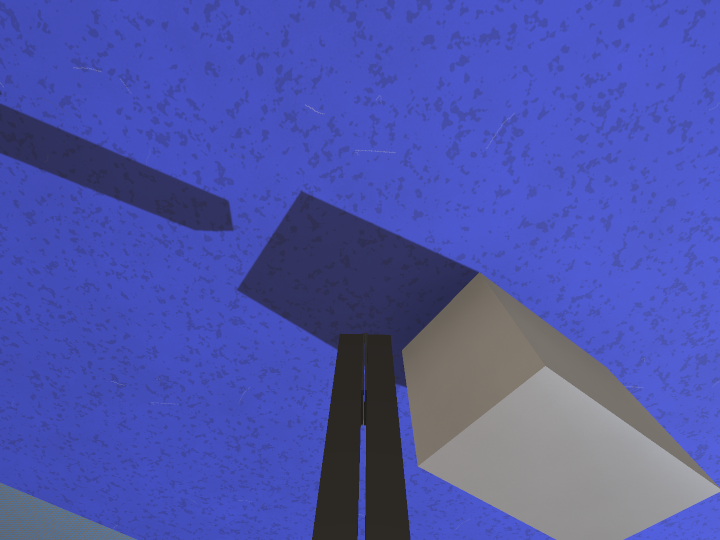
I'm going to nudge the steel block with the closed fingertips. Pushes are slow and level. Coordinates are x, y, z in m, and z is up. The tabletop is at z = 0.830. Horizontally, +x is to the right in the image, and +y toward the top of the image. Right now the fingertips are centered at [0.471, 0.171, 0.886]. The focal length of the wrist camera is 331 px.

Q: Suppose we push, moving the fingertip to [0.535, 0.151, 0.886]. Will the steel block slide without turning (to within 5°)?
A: No.
